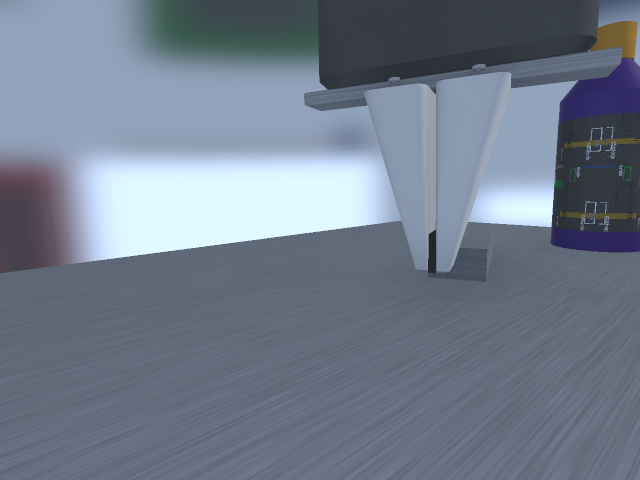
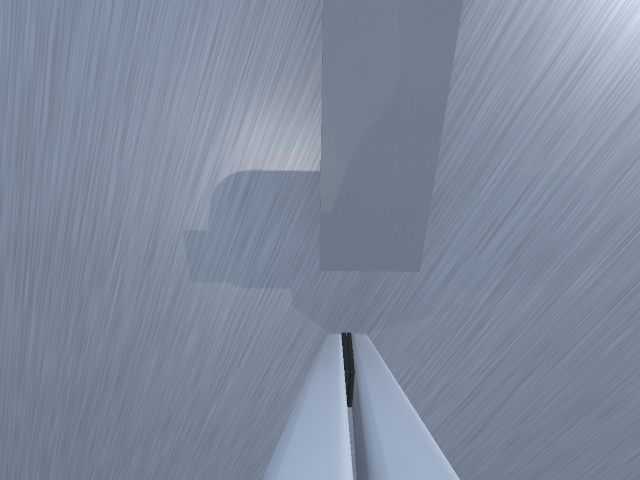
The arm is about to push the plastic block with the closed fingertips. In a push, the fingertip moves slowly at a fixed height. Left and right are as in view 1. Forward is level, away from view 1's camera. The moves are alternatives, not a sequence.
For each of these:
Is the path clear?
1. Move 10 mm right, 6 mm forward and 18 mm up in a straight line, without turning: Yes.
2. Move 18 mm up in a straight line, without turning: Yes.
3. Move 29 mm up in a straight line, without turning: Yes.
